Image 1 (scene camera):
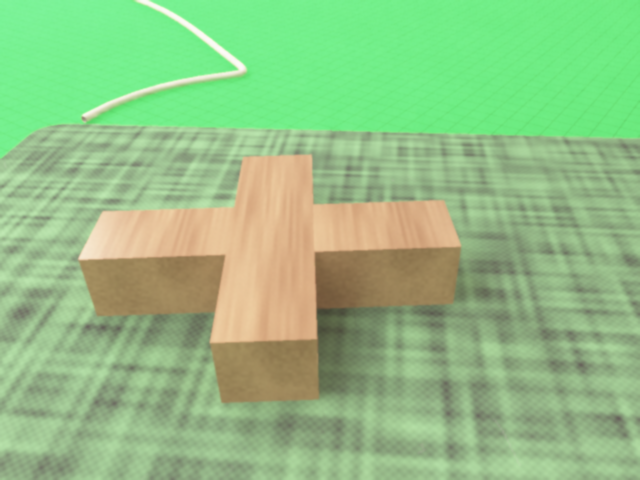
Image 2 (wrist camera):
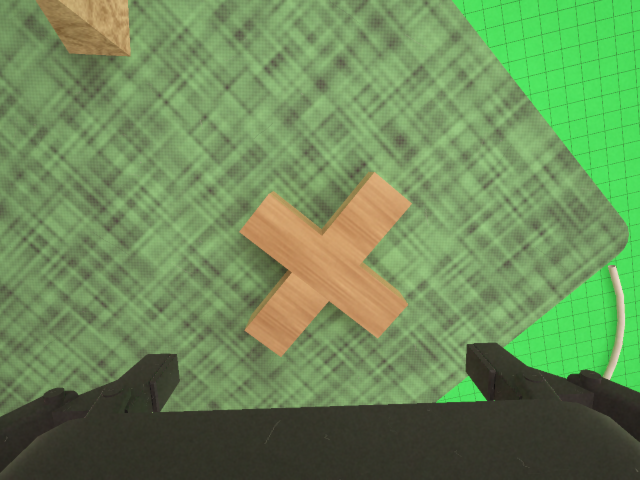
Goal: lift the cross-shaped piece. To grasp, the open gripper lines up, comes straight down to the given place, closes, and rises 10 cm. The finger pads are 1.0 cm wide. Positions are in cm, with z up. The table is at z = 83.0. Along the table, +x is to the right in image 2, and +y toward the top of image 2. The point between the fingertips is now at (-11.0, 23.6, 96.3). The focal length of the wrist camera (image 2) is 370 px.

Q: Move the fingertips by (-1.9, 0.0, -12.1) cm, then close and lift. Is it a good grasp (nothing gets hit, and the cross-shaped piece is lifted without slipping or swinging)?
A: No
